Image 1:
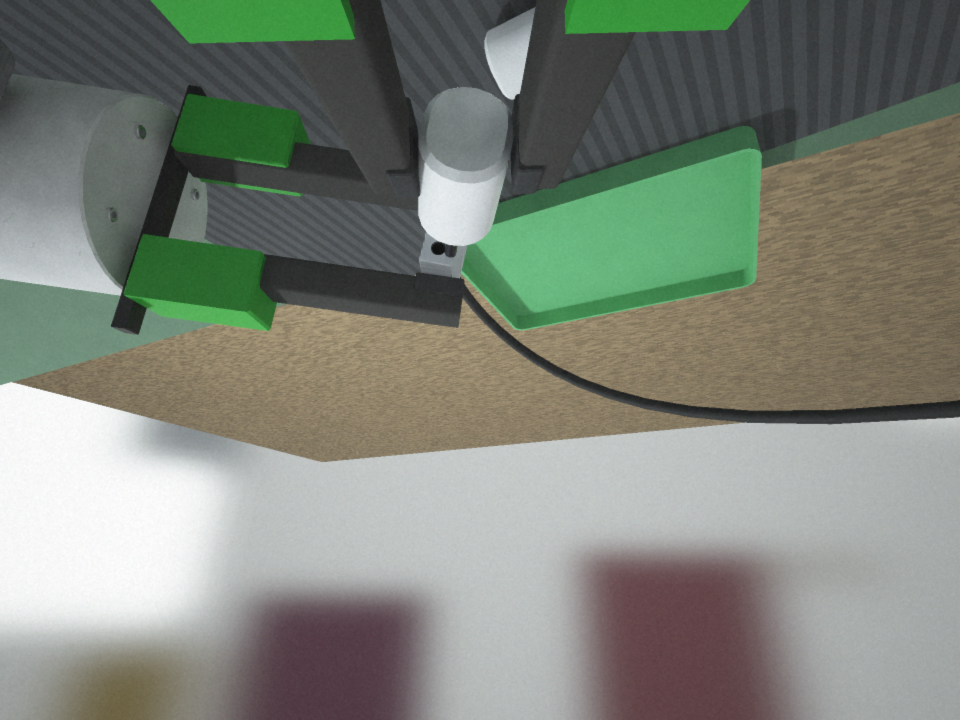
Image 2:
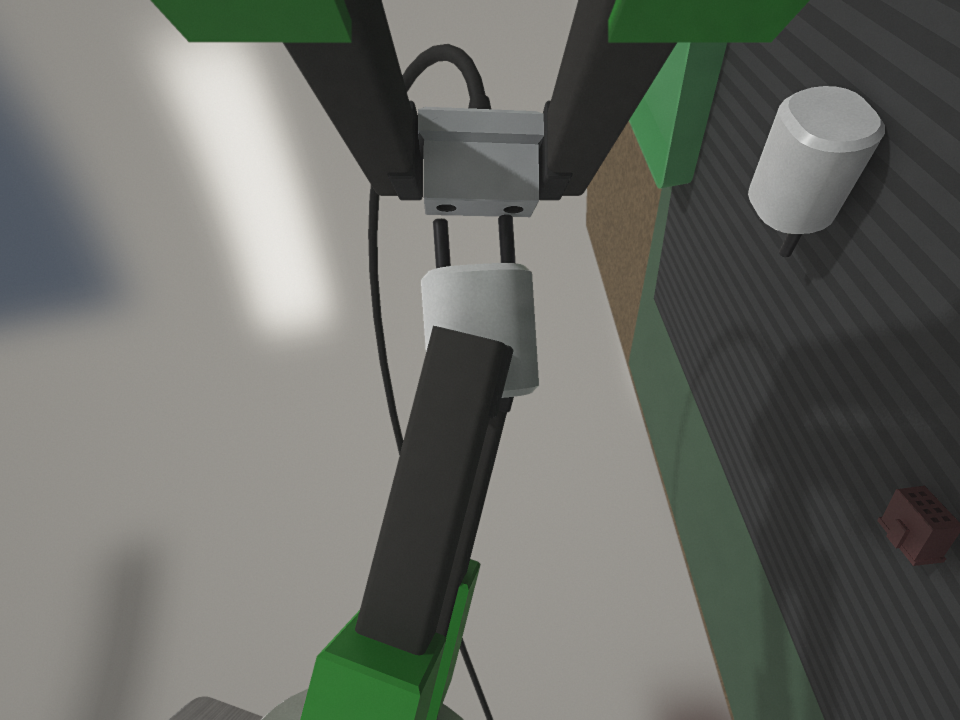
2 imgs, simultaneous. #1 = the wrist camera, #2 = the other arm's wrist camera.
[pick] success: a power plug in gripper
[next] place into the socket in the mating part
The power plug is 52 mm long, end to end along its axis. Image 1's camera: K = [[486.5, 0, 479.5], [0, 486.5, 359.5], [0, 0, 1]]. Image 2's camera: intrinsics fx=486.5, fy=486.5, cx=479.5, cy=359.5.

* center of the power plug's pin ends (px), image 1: (455, 231)
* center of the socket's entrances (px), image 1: (444, 225)
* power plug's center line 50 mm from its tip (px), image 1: (467, 132)
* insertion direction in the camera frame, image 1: [-0.02, 0.24, 0.97]
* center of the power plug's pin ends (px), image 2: (472, 217)
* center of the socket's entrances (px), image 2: (480, 208)
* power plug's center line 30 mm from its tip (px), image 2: (479, 320)
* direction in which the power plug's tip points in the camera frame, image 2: [-0.07, -1.00, -0.04]
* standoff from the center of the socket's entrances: 1.0 mm
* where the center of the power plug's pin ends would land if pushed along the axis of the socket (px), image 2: (472, 214)
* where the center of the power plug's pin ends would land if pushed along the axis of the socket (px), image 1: (455, 232)

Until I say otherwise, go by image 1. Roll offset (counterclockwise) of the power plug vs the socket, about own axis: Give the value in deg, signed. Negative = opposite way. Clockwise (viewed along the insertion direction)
2.1

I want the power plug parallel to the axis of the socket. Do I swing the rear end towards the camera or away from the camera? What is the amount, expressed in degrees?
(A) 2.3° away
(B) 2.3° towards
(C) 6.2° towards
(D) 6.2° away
B

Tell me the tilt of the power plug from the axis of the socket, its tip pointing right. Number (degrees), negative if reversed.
-6.0

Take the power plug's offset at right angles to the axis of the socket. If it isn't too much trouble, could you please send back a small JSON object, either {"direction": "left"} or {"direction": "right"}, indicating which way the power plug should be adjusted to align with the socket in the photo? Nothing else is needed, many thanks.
{"direction": "left"}

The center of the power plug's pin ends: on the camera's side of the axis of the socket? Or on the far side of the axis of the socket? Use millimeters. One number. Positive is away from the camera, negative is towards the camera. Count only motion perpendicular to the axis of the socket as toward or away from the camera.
-3.1

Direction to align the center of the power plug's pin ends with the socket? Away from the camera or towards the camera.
away

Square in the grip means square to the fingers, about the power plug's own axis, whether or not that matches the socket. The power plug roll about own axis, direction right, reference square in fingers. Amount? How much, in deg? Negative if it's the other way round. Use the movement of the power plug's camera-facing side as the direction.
-11.4

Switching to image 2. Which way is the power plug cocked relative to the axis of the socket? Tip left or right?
left

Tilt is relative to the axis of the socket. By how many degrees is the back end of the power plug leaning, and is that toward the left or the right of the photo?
3.6°, toward the right.
